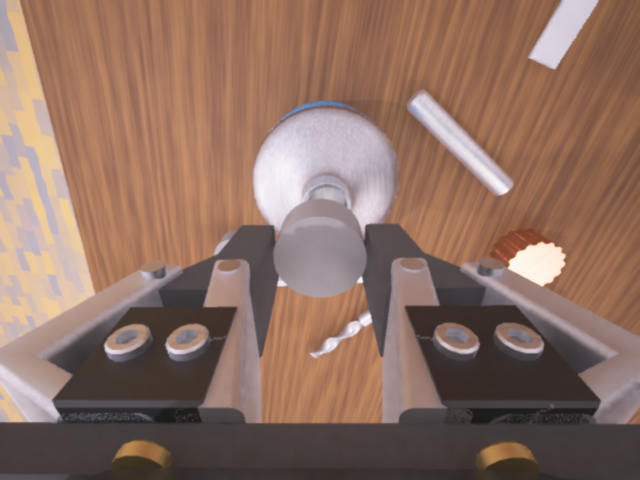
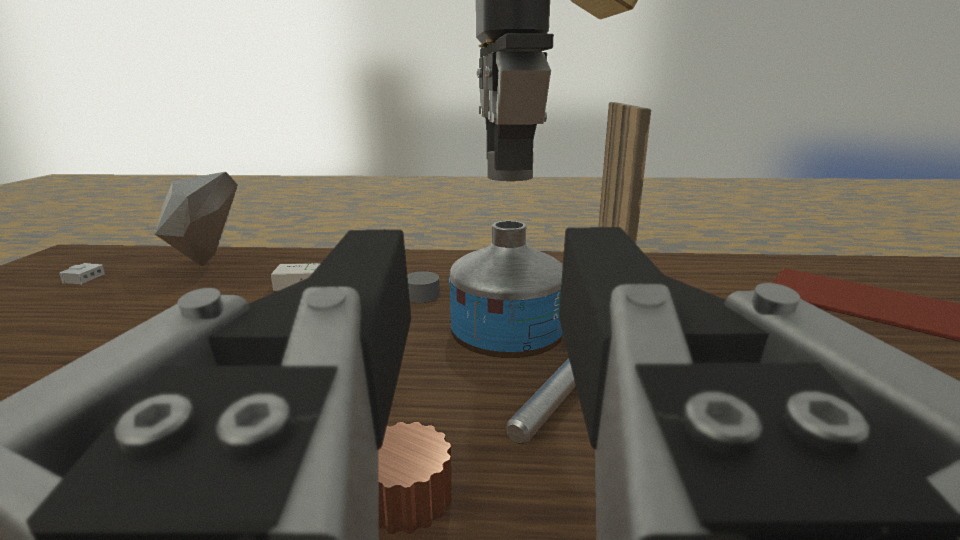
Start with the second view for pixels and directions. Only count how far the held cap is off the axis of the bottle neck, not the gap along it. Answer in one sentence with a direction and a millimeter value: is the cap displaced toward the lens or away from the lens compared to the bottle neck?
It is displaced 2.6 mm away from the lens.
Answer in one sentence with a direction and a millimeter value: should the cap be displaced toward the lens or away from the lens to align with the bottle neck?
It should be displaced 2.6 mm toward the lens.
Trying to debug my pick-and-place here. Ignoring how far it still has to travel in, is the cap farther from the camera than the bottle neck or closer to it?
Farther
